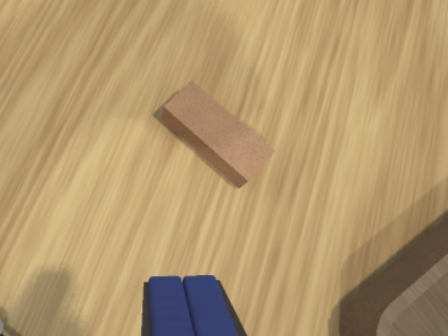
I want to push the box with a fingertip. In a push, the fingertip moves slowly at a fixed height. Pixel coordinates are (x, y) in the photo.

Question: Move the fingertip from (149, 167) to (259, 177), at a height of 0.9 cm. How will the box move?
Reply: It slides, and turns counterclockwise by about 20° (seen from above).

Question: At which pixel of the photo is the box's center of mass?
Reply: (214, 133)
